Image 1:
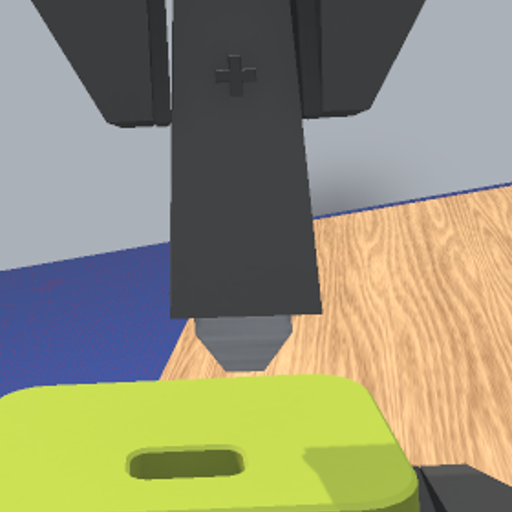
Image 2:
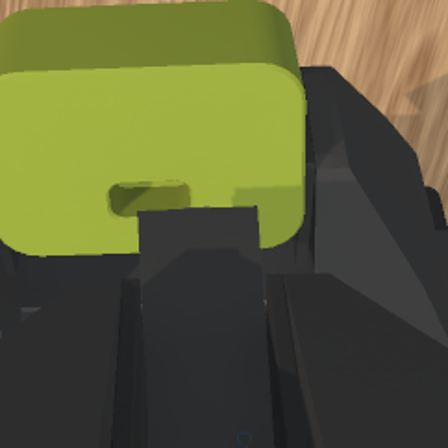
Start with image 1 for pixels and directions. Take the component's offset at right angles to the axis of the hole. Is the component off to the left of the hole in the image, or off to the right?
It's off to the right.
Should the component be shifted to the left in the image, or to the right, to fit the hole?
It should be shifted to the left.
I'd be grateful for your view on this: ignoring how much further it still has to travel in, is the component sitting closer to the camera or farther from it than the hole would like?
farther
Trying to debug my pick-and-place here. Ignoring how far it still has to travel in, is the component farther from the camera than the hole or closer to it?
Farther
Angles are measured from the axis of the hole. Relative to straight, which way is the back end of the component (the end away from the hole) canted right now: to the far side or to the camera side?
Far side
